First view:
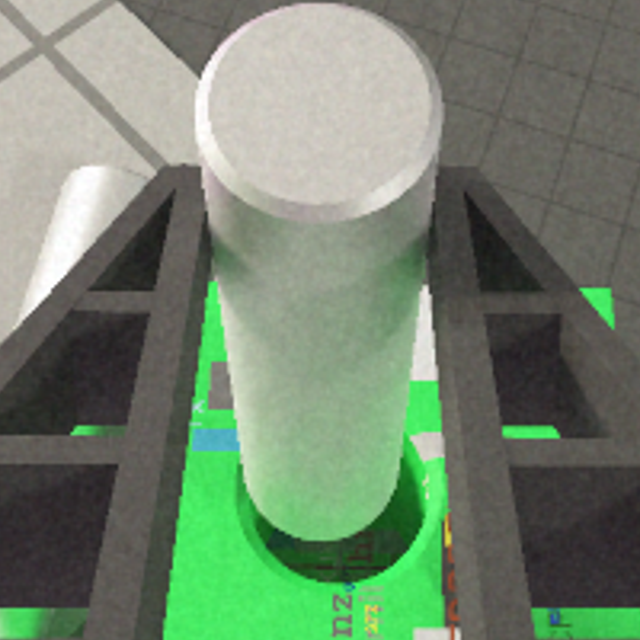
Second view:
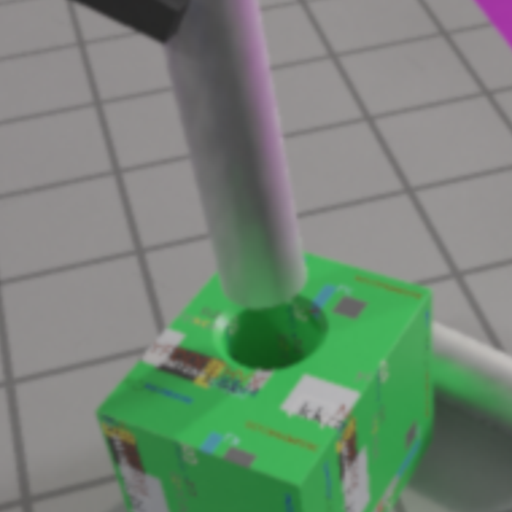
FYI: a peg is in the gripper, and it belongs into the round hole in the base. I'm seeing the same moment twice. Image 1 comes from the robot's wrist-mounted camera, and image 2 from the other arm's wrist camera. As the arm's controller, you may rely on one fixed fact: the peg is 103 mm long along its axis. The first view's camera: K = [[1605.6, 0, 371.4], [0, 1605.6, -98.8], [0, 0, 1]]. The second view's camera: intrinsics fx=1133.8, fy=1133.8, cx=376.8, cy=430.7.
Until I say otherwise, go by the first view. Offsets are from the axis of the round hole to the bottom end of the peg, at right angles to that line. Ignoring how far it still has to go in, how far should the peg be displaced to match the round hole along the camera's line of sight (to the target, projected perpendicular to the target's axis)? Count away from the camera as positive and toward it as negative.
+1.5 mm

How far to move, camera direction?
1.5 mm away from the camera.

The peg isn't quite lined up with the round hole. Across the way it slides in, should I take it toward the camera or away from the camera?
away

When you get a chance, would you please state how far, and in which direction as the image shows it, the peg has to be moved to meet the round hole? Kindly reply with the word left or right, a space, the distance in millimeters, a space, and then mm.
right 2.5 mm

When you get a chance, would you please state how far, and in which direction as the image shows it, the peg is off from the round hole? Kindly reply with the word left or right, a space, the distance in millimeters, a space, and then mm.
left 2.5 mm

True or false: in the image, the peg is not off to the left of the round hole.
False

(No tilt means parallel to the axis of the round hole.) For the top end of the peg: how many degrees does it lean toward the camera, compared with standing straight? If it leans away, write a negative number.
+4°

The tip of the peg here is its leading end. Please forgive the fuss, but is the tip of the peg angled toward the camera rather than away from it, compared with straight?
No

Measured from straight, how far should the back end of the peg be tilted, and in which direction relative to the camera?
4°, away from the camera
